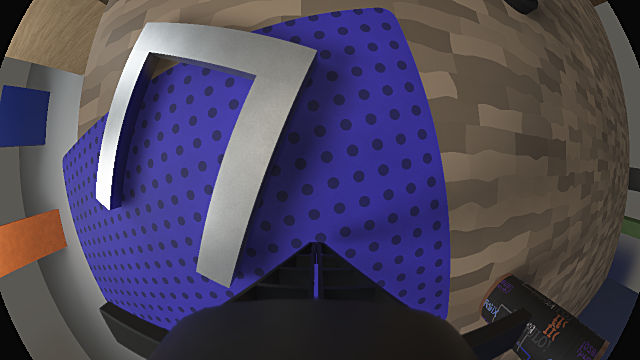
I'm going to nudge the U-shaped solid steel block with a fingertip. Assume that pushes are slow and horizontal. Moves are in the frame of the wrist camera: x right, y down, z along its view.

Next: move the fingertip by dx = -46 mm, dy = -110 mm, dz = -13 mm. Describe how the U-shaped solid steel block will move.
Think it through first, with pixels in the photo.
The push goes from (316, 247) to (237, 57).
In the photo, it goes mostly up.
The center of mass is at (176, 114).
The push's line passes right of the center of mass.
Pushing up, right of the center of mass, turns it counterclockwise.
Answer: It slides, and turns counterclockwise by about 25° (seen from above).

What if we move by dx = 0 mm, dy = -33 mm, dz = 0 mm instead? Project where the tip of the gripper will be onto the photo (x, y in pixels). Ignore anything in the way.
(316, 189)

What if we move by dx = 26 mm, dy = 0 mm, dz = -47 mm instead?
(384, 283)

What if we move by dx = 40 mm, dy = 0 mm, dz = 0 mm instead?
(385, 245)
